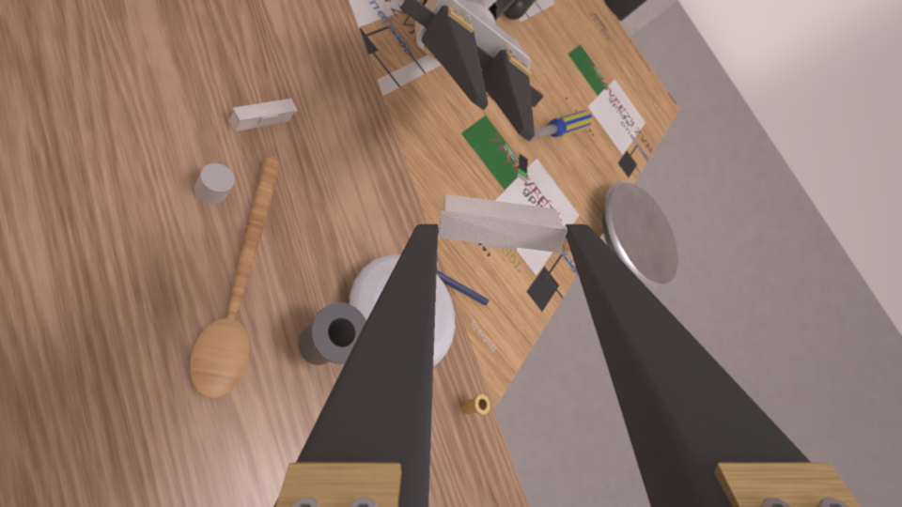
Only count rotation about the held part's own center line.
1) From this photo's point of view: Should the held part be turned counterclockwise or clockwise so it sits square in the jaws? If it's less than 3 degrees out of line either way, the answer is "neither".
counterclockwise
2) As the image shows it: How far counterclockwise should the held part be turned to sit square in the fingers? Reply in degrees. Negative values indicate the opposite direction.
+8
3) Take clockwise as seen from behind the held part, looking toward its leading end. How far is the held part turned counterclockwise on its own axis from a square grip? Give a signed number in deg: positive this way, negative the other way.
-8
